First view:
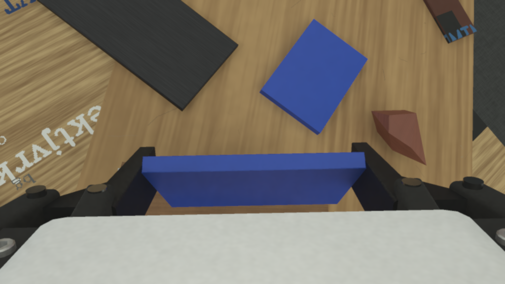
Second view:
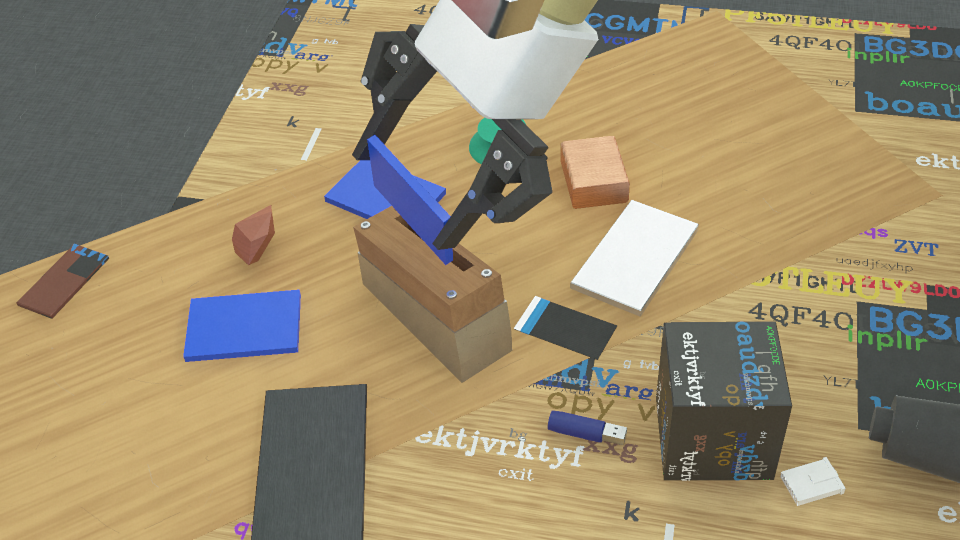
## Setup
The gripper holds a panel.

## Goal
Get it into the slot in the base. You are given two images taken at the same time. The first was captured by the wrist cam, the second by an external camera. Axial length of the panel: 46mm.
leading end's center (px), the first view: (254, 199)
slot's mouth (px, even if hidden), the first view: (238, 227)
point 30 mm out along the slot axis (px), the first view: (263, 224)
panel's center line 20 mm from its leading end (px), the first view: (254, 186)
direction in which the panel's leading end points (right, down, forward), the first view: [0.01, 0.38, 0.93]
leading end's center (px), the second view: (412, 222)
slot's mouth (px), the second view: (433, 240)
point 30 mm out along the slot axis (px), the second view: (425, 199)
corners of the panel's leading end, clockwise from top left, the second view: (373, 186), (381, 181), (453, 260), (445, 265)
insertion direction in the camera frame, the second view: [0.12, 0.75, 0.65]
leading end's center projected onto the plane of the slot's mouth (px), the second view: (418, 249)
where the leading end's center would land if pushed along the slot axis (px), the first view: (239, 204)
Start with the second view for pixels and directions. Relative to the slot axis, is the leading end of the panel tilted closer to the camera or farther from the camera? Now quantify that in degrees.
22° farther
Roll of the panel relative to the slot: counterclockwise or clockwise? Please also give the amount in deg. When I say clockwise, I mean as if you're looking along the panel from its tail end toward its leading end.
0°
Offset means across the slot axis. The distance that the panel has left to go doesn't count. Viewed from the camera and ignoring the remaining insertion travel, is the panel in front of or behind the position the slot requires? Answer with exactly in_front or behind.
in_front
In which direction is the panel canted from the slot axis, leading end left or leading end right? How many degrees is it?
3° left
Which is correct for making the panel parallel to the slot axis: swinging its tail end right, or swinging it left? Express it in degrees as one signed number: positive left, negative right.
3
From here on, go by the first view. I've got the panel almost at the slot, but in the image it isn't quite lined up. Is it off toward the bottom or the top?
top
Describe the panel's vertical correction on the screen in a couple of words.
Move it down
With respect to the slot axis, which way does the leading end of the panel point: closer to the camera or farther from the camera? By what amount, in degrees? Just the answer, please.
19° farther
